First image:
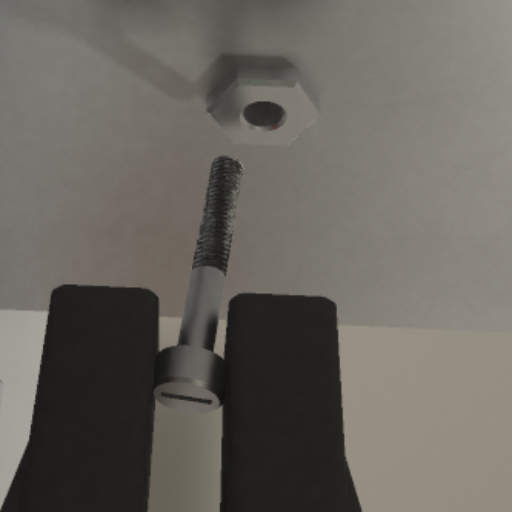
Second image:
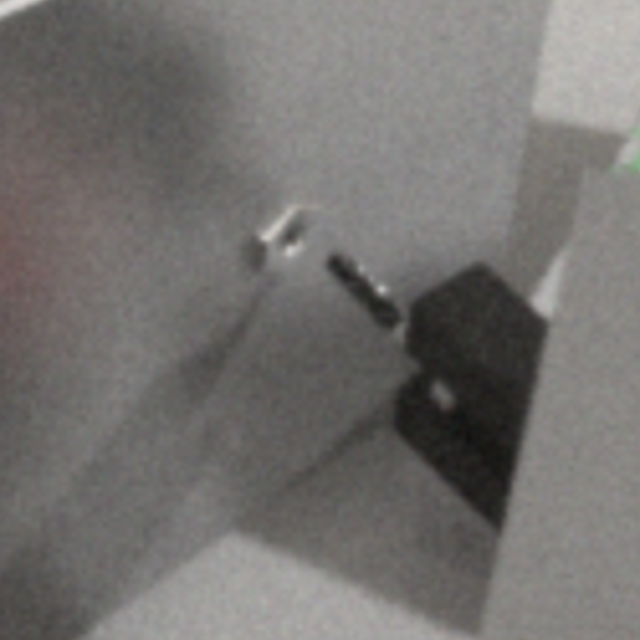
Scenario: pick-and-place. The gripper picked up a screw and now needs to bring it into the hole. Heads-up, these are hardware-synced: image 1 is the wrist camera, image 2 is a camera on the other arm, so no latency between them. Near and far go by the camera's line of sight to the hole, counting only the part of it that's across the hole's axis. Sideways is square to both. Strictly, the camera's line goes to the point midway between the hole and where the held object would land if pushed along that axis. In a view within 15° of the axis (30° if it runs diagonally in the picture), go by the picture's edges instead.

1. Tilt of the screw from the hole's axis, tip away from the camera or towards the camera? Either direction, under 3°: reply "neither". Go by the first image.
neither
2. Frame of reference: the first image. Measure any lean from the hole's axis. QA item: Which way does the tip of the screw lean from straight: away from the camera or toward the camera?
The tip leans 2° away from the camera.
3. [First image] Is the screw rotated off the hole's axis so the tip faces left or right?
Right
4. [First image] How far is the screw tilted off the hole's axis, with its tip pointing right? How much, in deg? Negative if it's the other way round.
7
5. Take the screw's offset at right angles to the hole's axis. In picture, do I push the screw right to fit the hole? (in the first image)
Yes
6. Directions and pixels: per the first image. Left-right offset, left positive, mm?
3.1 mm
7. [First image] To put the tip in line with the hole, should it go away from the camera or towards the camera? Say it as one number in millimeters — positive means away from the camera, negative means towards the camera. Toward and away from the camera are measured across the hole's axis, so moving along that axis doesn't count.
-3.4
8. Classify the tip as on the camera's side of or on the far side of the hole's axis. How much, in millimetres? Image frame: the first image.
Far side, 3.4 mm
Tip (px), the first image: (227, 165)
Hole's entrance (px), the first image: (263, 116)
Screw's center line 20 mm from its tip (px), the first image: (192, 364)
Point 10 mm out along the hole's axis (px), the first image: (263, 209)
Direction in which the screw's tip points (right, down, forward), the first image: [0.16, -0.75, 0.64]
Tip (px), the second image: (333, 256)
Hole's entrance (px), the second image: (293, 239)
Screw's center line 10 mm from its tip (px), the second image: (391, 317)
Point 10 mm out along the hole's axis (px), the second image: (354, 292)
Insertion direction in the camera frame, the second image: [-0.72, -0.55, 0.42]
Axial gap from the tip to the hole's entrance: 2.9 mm
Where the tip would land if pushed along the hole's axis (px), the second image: (316, 242)
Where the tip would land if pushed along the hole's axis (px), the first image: (228, 140)
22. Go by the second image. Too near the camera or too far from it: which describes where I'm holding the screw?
Too far from it.
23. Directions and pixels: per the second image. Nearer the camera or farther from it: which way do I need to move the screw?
Nearer the camera.
